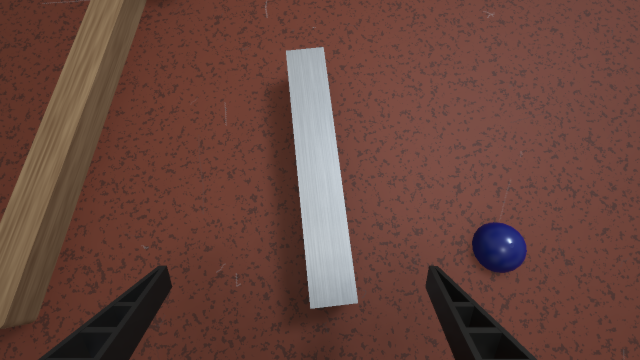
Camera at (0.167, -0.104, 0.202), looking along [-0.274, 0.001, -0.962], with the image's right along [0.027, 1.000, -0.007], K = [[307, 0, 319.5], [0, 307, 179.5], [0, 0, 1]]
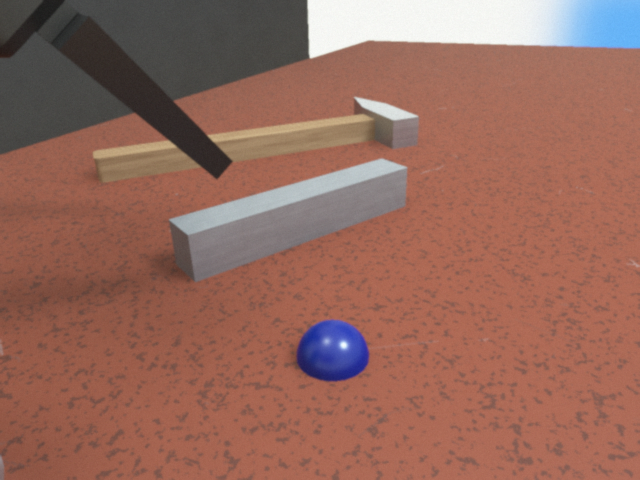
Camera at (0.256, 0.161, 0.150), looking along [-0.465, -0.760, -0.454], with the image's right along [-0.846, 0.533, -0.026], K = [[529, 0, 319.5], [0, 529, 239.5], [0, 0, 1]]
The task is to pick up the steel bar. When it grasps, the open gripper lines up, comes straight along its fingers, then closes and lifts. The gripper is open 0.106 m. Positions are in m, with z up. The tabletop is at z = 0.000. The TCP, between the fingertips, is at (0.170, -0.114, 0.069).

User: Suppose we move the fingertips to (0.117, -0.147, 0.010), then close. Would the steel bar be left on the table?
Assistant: Yes.

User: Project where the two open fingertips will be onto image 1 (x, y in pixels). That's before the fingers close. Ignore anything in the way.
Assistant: (170, 189) and (335, 189)
